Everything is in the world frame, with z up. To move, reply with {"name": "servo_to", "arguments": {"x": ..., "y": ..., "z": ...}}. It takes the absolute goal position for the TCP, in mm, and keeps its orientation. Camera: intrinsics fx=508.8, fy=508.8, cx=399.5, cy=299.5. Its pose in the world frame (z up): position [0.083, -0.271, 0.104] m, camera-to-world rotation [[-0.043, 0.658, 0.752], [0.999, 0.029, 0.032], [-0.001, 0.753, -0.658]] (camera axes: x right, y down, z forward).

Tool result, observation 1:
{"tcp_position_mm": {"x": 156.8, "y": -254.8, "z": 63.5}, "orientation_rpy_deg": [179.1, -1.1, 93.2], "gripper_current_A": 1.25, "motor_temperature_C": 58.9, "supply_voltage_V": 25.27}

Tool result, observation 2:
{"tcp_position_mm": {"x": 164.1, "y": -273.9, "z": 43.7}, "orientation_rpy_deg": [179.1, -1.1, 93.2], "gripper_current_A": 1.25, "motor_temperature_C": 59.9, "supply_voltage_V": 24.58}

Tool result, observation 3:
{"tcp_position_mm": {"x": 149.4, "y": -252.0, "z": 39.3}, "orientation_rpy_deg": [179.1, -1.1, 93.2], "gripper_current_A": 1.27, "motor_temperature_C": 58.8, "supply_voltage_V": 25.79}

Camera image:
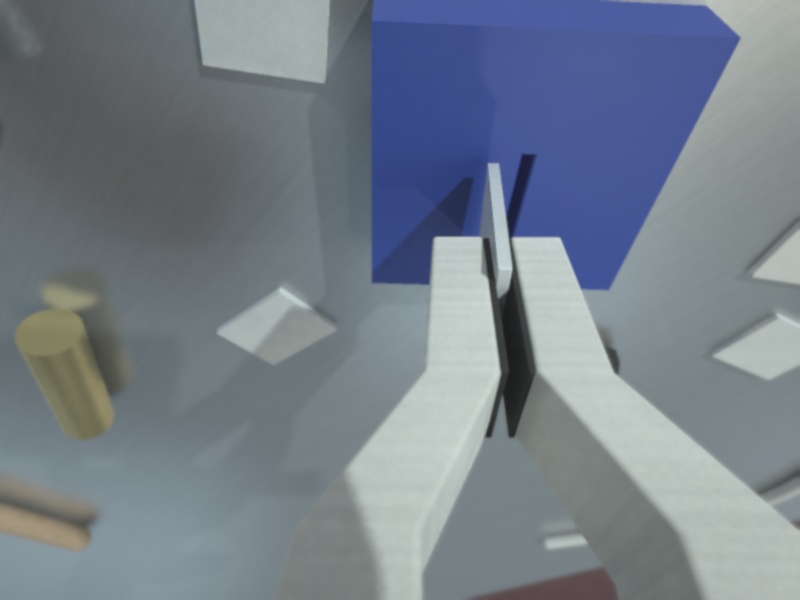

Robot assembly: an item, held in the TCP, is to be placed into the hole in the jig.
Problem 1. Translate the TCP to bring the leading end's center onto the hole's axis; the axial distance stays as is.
{"name": "servo_to", "arguments": {"x": 149.9, "y": -245.0, "z": 39.3}}
